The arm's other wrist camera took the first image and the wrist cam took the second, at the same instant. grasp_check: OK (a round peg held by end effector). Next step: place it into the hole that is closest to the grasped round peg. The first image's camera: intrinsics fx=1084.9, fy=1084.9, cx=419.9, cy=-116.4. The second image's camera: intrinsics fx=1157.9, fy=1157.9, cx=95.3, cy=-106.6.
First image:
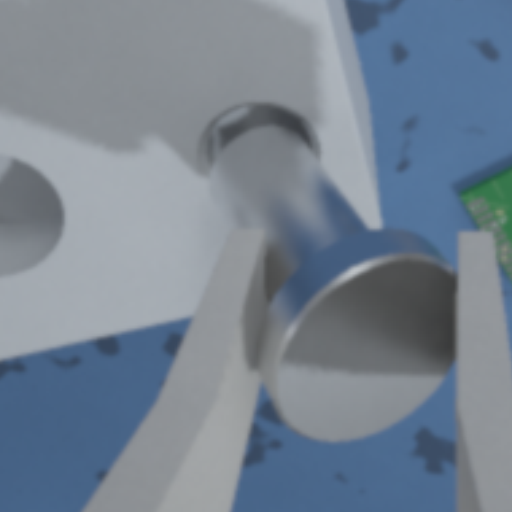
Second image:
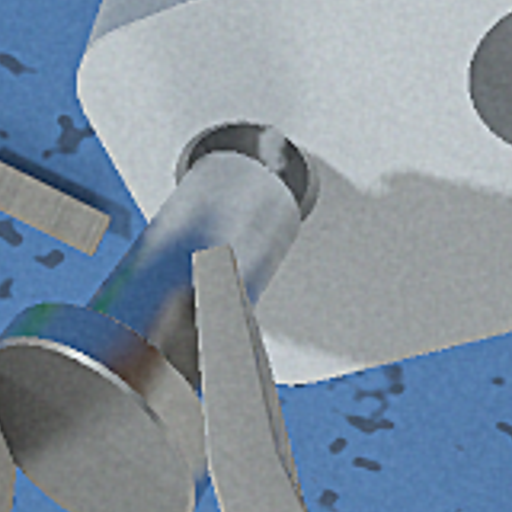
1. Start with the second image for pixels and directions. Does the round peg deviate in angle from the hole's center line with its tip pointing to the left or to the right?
right
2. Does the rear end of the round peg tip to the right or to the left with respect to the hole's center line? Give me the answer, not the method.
left
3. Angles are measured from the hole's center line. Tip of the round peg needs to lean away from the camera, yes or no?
Yes
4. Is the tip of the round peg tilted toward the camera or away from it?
toward
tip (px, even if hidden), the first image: (258, 170)
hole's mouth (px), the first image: (259, 155)
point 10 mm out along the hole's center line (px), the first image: (256, 195)
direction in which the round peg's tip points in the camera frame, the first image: [-0.47, -0.31, 0.83]
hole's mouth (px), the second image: (246, 181)
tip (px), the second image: (245, 199)
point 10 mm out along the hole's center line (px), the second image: (242, 230)
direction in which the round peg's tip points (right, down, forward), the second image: [0.52, -0.42, 0.75]
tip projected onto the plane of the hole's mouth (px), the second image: (246, 181)
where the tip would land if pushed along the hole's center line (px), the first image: (259, 155)
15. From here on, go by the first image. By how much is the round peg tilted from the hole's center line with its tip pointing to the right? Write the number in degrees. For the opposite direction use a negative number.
-22.3
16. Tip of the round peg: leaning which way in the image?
Left
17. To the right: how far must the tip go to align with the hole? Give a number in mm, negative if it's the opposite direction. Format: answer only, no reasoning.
0.0
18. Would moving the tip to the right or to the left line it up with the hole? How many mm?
0.0 mm
